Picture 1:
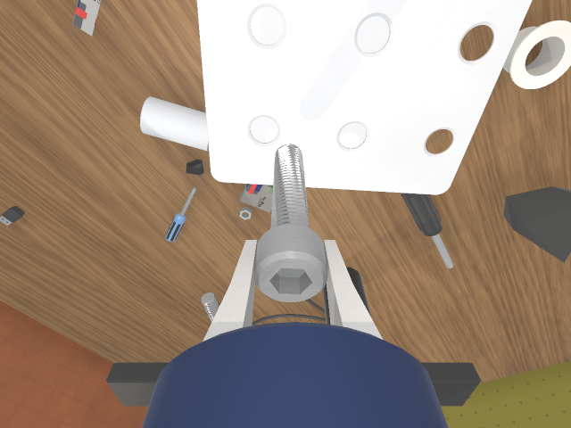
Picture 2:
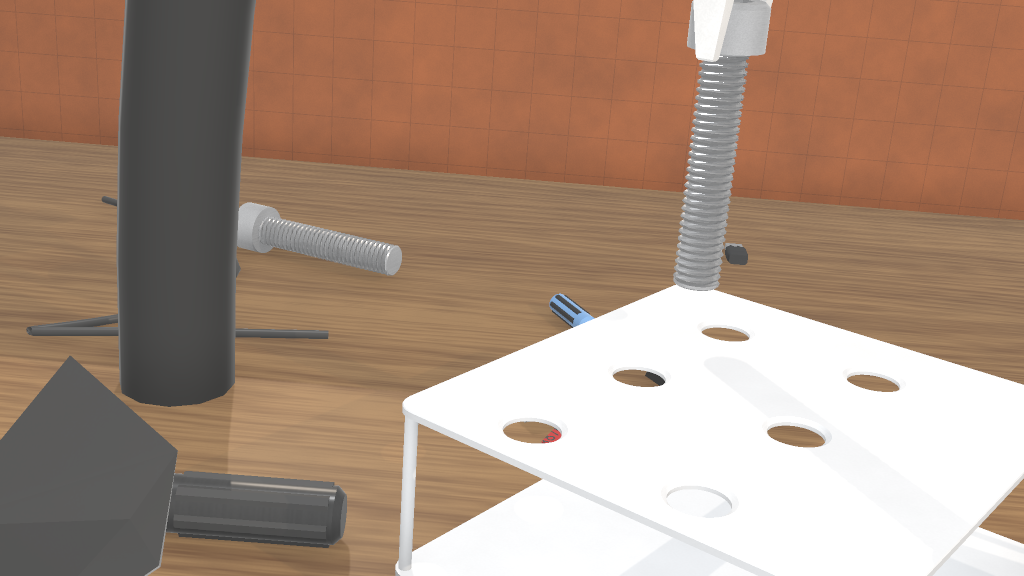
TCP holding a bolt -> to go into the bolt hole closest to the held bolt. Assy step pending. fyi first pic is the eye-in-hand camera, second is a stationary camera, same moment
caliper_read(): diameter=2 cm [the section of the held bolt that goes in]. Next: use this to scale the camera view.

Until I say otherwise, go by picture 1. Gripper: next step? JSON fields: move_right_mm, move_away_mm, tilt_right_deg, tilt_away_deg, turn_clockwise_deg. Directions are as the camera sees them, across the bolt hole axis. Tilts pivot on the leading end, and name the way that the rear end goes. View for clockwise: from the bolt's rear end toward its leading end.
{"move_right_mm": -19.4, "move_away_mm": -7.2, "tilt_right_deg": 0, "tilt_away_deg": 0, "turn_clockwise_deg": 0}
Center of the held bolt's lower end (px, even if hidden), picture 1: (288, 155)
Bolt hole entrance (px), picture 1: (263, 131)
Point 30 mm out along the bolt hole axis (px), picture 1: (261, 147)
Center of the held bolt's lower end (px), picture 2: (695, 283)
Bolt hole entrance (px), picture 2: (726, 330)
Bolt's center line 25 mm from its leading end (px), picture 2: (702, 227)
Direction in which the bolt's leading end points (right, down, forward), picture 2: [-0.07, 0.94, 0.34]
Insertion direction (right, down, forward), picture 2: [-0.07, 0.94, 0.34]
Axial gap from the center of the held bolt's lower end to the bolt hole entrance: 24.5 mm
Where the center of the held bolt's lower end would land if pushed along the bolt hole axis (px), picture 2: (688, 336)
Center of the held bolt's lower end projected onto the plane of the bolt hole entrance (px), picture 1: (288, 141)
